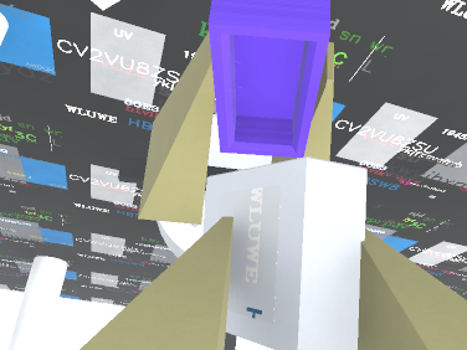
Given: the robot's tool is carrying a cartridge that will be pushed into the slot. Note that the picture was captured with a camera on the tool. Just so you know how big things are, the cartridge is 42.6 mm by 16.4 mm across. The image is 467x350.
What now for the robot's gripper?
Tilt the cartridge's rear end 20° to the near side, pivoting on its leading end. Roll it 32° counterclockwise, as seen from its rear end. Move the cartridge 4.3 mm left and 1.6 mm to the far side. Then guide it straight in.
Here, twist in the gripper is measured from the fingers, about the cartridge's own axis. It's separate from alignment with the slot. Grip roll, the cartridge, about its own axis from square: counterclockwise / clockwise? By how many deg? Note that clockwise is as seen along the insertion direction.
clockwise, 31°
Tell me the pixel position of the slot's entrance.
x=265, y=104
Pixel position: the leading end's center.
x=278, y=172
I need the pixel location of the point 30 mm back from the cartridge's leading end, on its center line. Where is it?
x=271, y=300
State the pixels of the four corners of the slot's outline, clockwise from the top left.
x=228, y=39, x=308, y=46, x=291, y=150, x=233, y=146
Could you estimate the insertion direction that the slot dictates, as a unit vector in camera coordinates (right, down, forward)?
[0.04, -0.90, 0.44]
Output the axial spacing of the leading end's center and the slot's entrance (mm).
21.1 mm
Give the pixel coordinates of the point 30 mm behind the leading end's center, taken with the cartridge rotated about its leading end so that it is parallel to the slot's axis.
x=272, y=296
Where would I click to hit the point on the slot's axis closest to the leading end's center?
x=260, y=174
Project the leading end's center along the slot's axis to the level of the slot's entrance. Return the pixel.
x=281, y=101
